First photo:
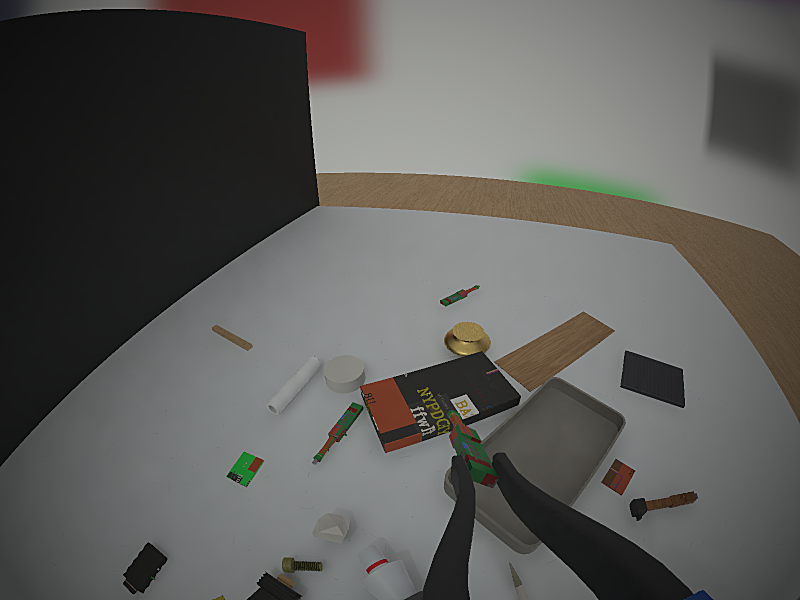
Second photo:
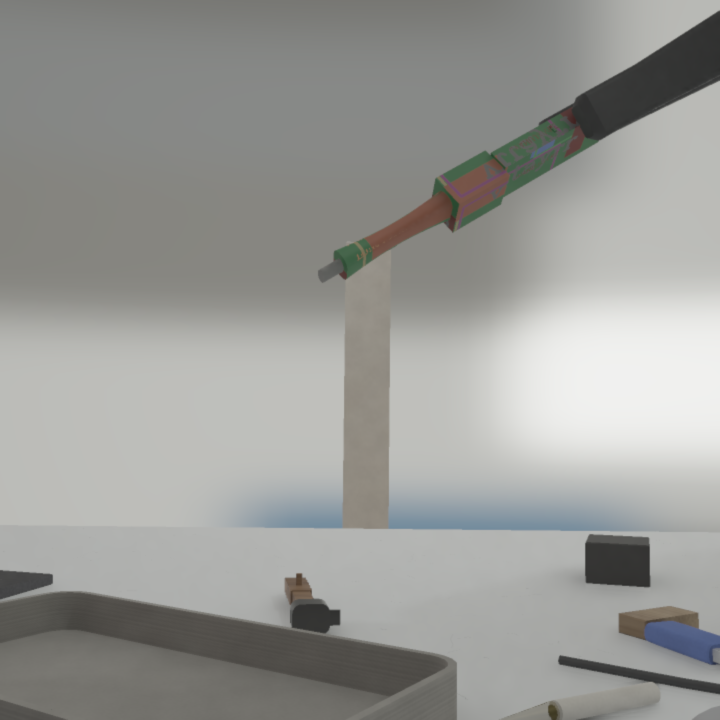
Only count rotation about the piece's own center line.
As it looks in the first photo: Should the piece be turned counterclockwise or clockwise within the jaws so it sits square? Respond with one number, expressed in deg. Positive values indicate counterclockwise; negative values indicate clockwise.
27
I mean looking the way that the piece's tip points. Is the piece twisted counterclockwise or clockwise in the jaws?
clockwise
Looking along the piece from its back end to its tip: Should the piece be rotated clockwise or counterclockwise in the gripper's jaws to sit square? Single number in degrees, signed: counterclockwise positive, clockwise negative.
27
